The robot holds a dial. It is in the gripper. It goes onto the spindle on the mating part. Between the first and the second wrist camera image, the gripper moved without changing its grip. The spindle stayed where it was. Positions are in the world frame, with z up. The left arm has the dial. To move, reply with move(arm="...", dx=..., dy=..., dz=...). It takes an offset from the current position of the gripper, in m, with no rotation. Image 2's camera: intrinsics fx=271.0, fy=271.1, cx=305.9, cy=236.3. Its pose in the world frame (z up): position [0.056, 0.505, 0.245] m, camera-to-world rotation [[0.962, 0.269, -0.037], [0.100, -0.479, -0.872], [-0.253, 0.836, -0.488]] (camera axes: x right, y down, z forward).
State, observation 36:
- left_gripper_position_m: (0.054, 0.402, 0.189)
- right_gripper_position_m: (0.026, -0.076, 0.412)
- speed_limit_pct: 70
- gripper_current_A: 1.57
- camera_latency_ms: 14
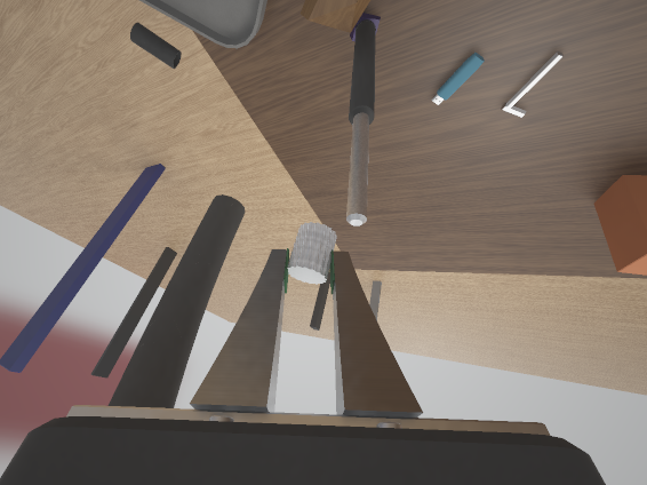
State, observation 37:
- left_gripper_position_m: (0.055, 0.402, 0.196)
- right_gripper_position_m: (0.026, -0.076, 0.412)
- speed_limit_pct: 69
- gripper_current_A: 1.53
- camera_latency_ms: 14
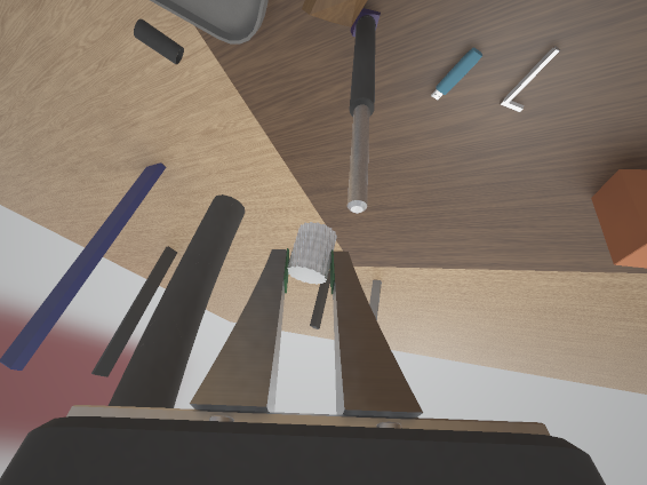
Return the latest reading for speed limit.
69%
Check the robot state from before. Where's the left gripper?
(0.055, 0.402, 0.196)
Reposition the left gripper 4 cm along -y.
move(arm="left", dx=0.000, dy=-0.040, dz=0.000)
